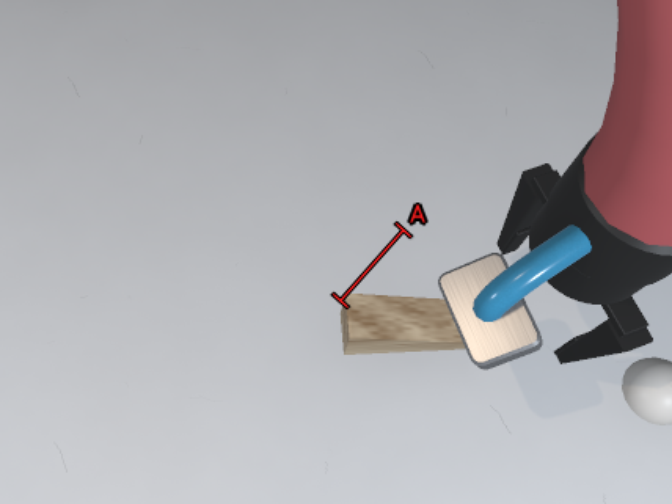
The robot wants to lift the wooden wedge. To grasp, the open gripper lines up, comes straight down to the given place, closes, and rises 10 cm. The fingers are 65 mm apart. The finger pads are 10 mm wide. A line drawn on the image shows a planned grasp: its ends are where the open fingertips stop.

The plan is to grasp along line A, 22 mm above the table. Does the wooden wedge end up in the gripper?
No.
